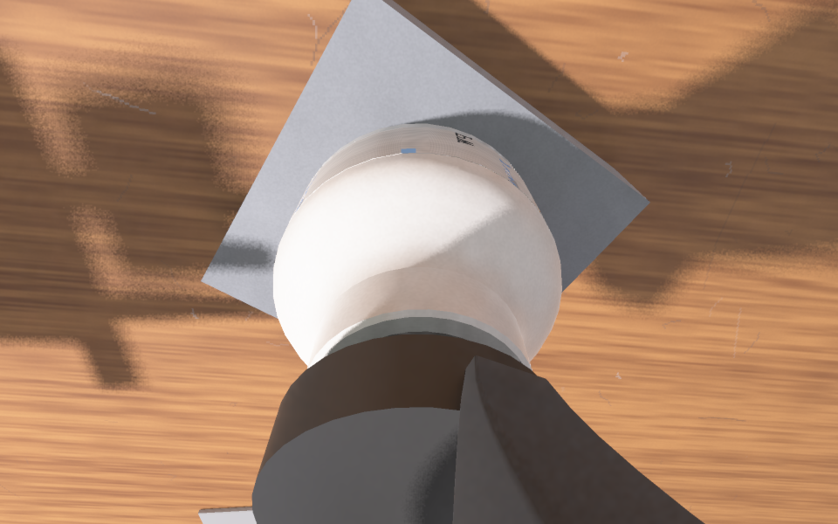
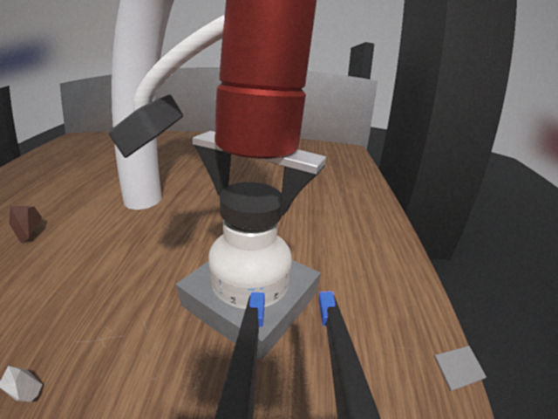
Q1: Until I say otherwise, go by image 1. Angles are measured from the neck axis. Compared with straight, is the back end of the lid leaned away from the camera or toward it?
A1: Away from the camera
